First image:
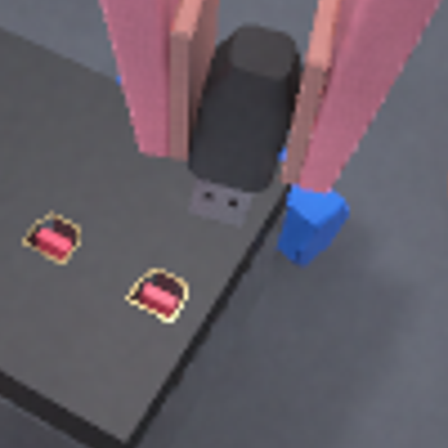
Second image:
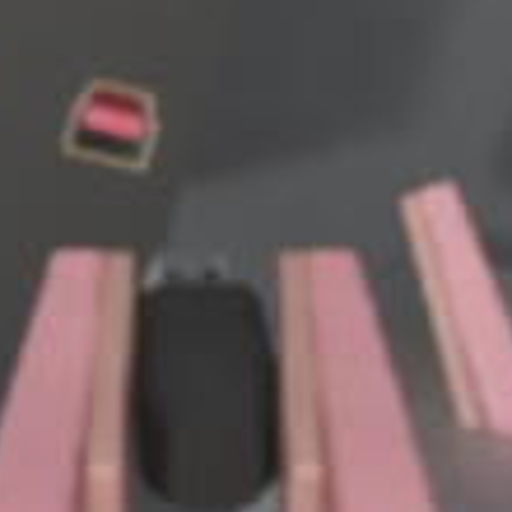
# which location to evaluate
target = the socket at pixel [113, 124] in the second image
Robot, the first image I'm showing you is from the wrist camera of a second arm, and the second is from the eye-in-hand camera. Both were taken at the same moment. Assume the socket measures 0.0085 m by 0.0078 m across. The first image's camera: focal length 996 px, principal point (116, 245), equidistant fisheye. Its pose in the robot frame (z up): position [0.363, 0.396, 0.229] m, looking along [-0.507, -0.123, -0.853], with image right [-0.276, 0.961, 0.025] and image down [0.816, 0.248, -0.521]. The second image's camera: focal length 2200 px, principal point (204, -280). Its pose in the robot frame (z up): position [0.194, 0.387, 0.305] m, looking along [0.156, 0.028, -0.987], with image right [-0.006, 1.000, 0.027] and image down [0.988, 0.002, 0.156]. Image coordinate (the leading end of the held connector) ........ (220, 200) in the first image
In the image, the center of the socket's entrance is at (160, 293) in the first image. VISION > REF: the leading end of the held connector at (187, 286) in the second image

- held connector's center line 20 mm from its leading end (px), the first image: (243, 118)
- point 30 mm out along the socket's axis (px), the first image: (172, 200)
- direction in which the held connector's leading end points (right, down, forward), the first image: [-0.07, 0.50, 0.87]
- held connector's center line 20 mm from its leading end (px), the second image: (203, 386)
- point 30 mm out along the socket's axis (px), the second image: (109, 228)
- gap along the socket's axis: 37.3 mm
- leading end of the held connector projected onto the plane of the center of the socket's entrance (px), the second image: (180, 148)
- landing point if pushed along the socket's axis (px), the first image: (196, 317)

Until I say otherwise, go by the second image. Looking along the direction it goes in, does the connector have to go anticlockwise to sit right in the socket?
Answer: No

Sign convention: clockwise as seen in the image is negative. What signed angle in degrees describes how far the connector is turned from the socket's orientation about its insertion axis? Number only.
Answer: 15

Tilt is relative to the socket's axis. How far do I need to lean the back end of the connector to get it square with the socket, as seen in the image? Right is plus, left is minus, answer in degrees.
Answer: -3°

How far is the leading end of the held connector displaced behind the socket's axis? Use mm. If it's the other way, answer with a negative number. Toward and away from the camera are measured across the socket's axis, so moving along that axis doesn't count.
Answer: 2.9

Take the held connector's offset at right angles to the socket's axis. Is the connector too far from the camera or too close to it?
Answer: Too far from the camera, by 2.9 mm.

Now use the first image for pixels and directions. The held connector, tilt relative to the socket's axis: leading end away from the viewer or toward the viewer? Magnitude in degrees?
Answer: 1° away
